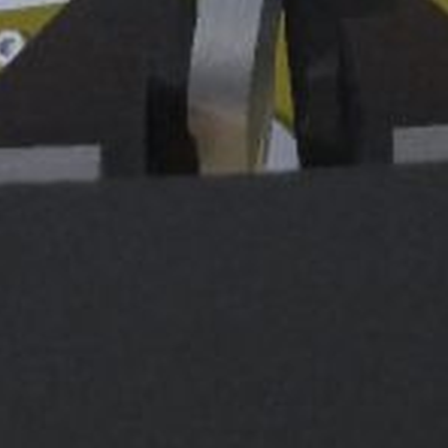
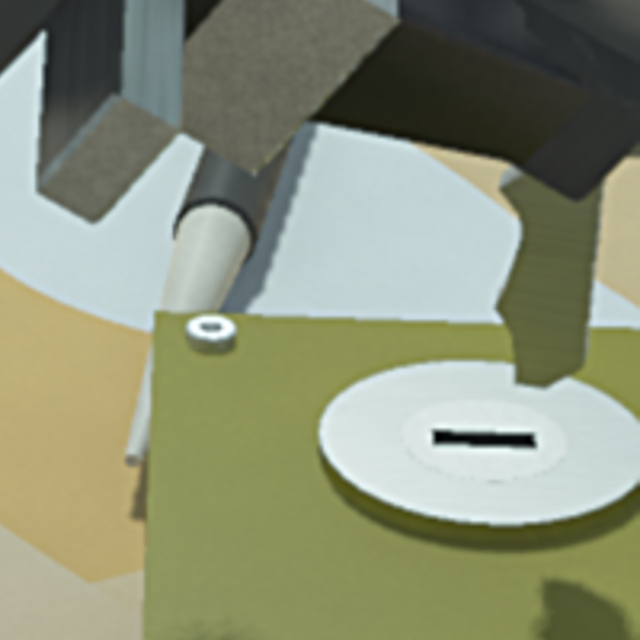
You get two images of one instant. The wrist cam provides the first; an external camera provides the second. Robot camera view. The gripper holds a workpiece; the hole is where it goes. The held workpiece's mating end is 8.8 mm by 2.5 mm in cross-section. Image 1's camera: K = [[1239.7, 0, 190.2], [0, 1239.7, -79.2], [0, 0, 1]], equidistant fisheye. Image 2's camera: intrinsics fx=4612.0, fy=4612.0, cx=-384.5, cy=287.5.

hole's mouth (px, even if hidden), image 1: (184, 222)
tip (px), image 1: (254, 155)
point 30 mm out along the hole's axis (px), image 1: (93, 143)
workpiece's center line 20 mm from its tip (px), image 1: (252, 86)
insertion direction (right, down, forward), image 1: [0.25, 0.44, 0.86]
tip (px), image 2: (531, 378)
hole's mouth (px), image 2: (484, 439)
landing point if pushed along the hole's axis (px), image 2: (522, 498)
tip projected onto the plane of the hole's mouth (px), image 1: (278, 186)
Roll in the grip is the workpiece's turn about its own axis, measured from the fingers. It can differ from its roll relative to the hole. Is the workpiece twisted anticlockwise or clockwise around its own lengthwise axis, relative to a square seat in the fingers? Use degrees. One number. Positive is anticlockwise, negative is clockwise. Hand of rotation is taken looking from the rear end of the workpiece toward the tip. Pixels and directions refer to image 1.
-12.2
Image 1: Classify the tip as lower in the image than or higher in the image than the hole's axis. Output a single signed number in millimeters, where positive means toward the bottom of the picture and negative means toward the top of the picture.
-3.2
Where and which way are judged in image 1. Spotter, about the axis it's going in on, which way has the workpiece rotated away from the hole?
Clockwise
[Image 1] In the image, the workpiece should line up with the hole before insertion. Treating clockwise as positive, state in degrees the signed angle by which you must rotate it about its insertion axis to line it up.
-12.2°
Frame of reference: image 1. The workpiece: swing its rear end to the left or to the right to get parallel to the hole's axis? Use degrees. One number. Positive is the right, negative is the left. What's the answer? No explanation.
-11.2
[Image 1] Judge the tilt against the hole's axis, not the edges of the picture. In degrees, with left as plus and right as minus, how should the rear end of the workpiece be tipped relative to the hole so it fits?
+11.2°
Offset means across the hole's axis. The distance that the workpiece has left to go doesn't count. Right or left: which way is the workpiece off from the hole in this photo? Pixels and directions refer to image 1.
It's off to the right.
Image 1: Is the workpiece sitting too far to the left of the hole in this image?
No
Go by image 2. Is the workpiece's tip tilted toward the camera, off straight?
No.
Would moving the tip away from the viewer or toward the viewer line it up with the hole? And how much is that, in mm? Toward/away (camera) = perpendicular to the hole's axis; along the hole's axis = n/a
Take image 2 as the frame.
10.0 mm away
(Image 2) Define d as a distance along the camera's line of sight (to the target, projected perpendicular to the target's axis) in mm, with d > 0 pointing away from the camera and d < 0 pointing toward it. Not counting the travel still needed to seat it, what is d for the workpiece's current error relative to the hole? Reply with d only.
-10.0
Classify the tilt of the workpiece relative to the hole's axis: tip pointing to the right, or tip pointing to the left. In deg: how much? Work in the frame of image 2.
0.7° left
